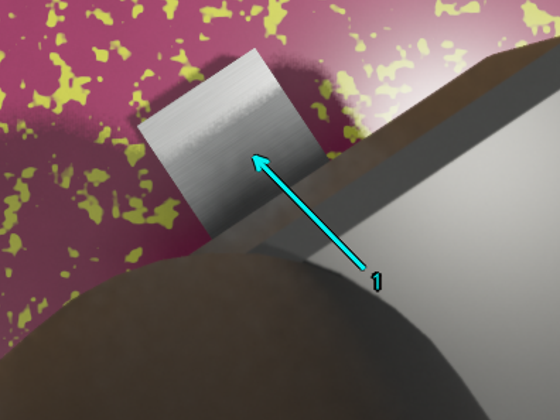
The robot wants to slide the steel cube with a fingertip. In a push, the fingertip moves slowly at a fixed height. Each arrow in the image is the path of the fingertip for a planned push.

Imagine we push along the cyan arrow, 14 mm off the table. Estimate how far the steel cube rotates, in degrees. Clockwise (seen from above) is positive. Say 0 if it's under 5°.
0
